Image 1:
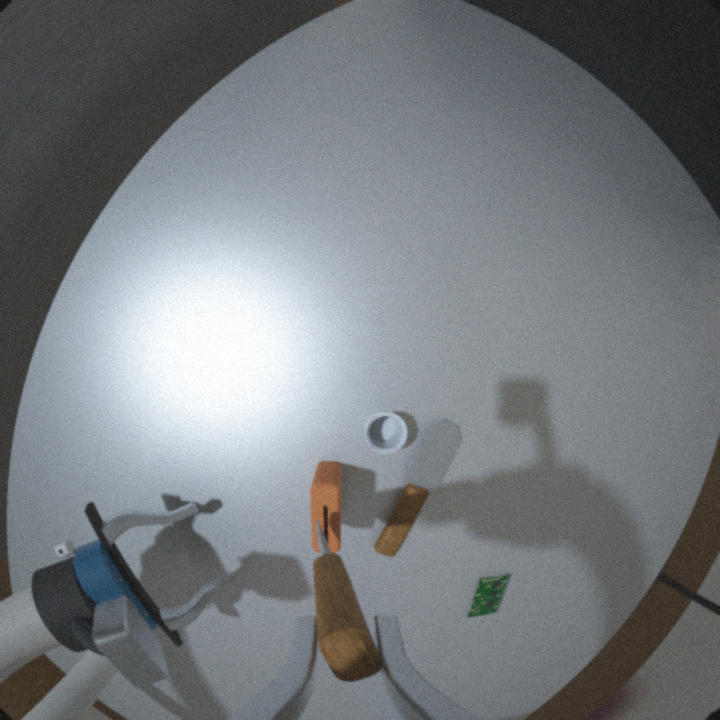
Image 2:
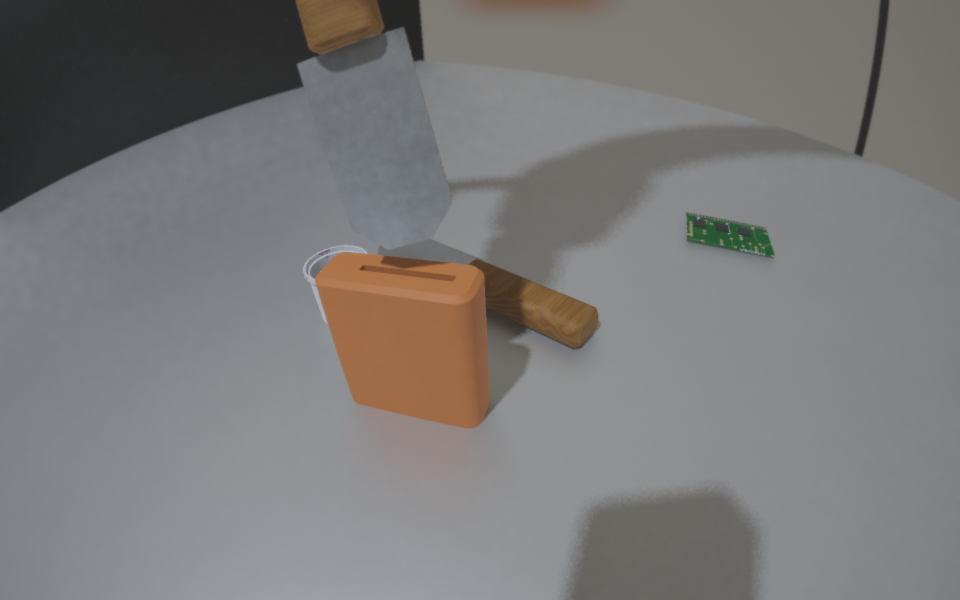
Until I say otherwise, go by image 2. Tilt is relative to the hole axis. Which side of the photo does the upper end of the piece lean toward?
The left.
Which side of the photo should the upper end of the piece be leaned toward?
The right.
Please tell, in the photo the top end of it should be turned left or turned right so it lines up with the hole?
right
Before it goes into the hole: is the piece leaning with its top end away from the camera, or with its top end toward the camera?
away
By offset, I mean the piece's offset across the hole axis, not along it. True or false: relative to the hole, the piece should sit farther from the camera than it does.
True
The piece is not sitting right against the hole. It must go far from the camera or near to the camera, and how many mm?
Far from the camera, by 2 mm.
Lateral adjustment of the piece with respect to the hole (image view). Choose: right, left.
Left
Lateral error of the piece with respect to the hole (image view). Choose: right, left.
Right
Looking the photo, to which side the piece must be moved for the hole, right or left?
Left
